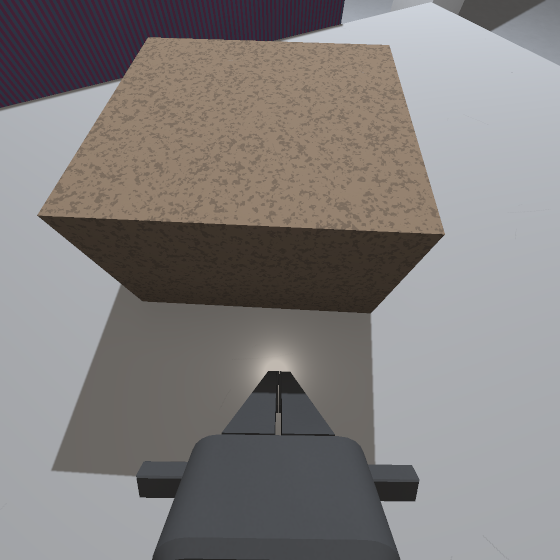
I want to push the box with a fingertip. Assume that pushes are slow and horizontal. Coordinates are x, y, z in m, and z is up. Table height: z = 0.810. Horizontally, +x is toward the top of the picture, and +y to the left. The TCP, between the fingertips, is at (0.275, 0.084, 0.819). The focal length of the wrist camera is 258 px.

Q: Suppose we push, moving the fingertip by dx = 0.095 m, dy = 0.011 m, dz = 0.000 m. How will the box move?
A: It slides along with almost no turn.

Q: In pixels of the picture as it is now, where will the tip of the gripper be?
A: (263, 239)

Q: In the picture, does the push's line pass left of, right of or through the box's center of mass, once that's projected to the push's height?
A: Through it

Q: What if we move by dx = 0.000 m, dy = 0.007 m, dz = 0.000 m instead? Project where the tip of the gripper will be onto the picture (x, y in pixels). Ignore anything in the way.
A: (267, 374)
